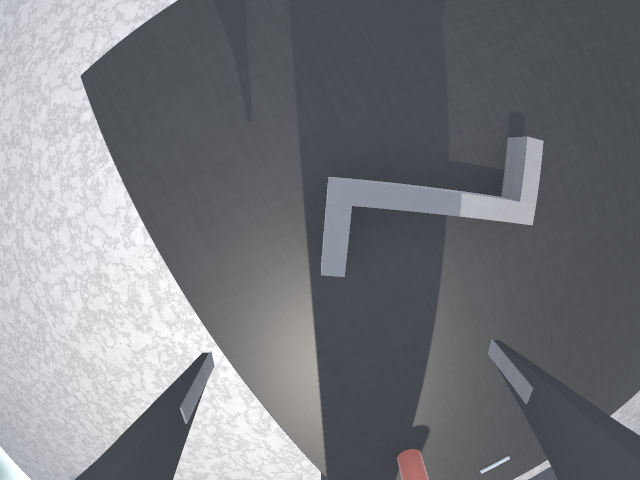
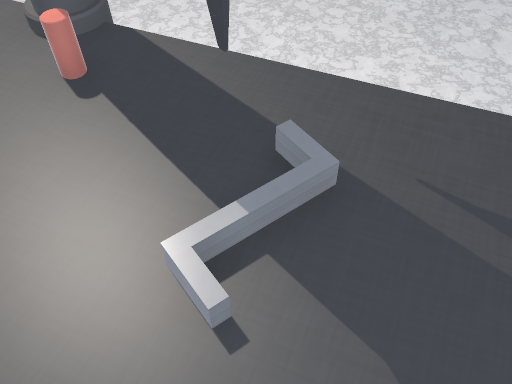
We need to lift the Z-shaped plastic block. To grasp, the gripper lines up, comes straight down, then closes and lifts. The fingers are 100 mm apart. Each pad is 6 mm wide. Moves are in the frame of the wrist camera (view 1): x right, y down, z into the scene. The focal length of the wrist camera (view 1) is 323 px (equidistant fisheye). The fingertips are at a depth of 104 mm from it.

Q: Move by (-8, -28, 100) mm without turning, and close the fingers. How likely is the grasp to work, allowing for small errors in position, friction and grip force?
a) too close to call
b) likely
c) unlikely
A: b

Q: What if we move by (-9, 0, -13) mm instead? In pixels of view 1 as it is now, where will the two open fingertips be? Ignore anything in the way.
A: (175, 370) and (485, 361)

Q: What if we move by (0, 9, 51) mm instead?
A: (245, 339) and (440, 333)

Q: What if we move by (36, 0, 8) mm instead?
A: (315, 355) and (548, 331)

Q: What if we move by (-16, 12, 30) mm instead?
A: (203, 357) and (424, 354)
